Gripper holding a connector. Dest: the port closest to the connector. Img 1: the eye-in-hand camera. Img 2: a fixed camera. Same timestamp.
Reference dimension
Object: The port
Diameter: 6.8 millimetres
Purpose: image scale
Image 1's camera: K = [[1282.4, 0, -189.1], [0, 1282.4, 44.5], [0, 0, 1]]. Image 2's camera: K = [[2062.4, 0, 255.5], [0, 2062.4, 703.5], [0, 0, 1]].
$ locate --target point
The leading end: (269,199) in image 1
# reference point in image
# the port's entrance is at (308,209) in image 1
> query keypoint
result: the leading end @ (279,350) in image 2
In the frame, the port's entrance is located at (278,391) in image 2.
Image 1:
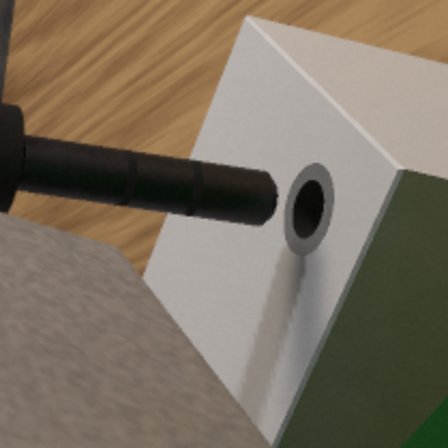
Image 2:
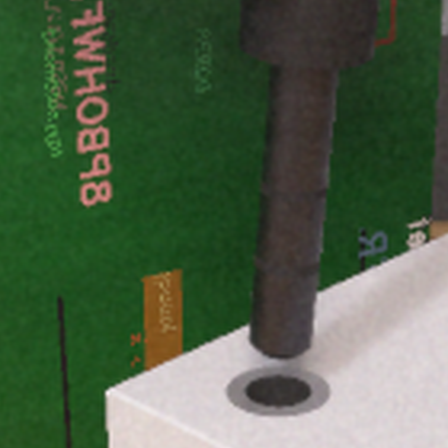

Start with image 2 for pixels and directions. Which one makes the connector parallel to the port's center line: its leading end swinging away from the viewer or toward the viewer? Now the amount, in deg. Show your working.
If it were straight, the connector would be seen about 63° from end-on
It's seen about 66° from end-on
Its back end leans 66 - 63 = 3° away from the viewer, so its leading end points toward the viewer
=> 3° away
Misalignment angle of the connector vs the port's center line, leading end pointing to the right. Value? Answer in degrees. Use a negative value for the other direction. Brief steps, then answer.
Leading end at (279,350)
30 mm back along its center line: (305,48)
If it were straight, that would be at (282,52)
The difference has a component of 23.6 px to the right
At about 10.95 px/mm, that's 23.6 / 10.95 = 2.2 mm
Its back end leans asin(2.2 / 30) = 4° that way, so its leading end points to the left
=> -4
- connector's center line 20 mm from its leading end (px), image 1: (96,174)
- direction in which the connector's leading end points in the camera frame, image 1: [0.99, 0.15, 0.06]
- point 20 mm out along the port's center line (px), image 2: (280,204)
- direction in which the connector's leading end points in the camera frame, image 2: [-0.07, 0.83, 0.56]
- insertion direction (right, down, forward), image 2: [0.00, 0.80, 0.60]
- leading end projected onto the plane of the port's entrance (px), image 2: (279,391)
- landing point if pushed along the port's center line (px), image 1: (307,208)
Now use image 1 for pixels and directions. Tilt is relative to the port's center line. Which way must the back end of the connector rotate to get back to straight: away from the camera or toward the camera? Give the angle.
Toward the camera, 3°
